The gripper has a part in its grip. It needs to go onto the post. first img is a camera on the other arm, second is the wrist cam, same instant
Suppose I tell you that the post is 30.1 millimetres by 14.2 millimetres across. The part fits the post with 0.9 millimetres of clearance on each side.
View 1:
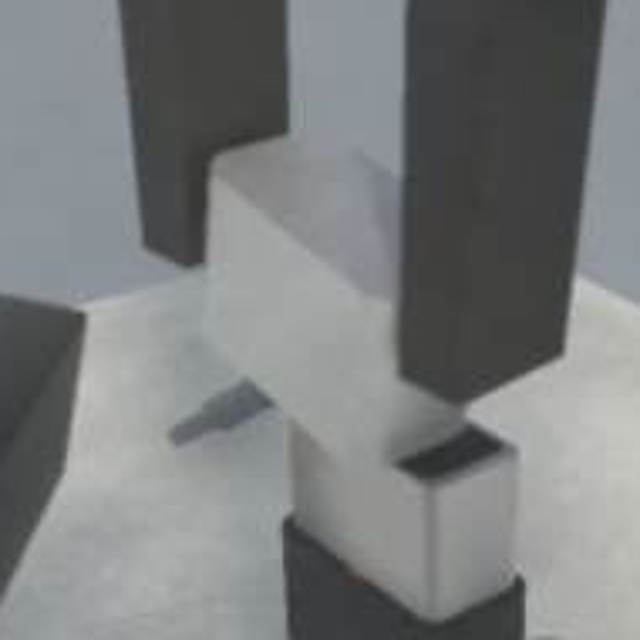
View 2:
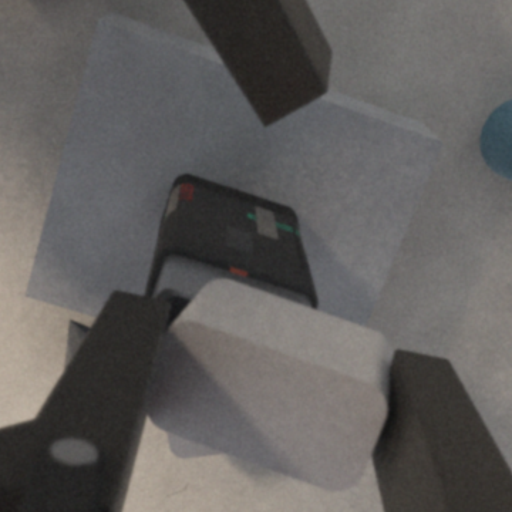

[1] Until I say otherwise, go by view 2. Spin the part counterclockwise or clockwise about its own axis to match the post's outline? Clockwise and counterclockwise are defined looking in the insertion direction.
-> Clockwise
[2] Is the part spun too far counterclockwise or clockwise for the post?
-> Counterclockwise
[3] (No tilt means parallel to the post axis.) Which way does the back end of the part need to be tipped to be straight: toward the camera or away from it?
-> The back end needs to be tipped away from the camera.
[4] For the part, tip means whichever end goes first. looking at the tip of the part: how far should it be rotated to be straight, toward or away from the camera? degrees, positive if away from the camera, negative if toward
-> -5°
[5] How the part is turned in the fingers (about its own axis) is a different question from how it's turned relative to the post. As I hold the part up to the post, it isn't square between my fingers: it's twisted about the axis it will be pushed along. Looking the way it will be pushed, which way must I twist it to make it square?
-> Counterclockwise
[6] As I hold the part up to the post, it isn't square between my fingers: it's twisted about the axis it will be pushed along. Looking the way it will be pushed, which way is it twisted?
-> Clockwise
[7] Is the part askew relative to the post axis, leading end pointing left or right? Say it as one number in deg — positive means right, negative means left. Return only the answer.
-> 12
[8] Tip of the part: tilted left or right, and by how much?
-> Right by 12°
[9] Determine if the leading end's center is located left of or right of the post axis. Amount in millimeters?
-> 10 mm right
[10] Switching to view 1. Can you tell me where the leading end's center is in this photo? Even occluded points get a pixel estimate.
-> x=331, y=374
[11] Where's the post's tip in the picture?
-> x=398, y=421
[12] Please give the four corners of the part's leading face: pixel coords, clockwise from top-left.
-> x=188, y=324, x=307, y=283, x=481, y=426, x=359, y=481
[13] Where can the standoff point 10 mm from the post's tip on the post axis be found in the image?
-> x=397, y=347
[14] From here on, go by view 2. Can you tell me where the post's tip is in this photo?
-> x=230, y=346
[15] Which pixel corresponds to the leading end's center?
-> x=285, y=352
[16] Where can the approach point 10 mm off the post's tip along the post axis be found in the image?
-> x=230, y=370
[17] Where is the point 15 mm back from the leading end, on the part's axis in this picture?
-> x=272, y=385
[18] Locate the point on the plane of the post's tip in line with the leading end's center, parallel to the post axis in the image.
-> x=284, y=343
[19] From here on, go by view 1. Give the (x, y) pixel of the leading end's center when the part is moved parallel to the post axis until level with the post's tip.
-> x=332, y=402
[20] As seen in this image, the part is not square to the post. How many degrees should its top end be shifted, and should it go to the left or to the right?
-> 7 degrees, to the left
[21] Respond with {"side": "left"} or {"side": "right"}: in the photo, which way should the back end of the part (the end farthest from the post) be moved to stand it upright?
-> {"side": "left"}
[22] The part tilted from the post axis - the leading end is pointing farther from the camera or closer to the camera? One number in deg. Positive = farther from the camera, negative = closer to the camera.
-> 10
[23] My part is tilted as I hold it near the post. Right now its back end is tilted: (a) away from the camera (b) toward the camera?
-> b
